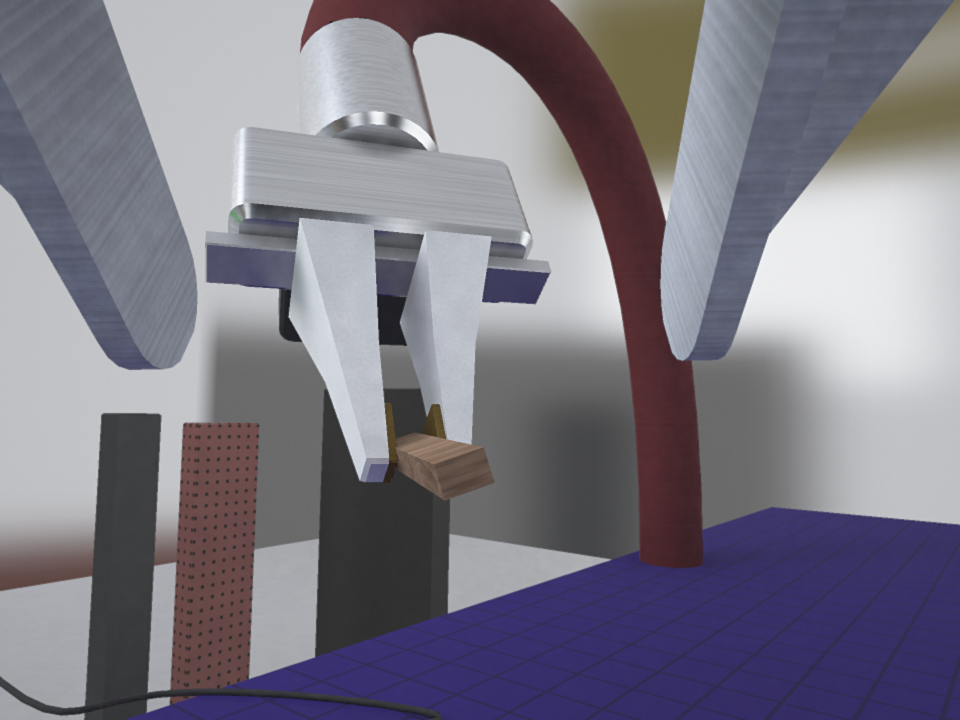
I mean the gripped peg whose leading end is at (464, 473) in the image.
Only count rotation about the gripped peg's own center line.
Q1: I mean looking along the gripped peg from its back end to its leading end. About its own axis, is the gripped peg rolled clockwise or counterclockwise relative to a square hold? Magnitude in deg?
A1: 19° clockwise
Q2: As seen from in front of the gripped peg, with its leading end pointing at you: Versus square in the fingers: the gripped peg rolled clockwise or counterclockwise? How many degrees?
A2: 19° counterclockwise
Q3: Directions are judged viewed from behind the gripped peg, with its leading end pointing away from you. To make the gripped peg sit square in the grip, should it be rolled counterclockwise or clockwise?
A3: counterclockwise
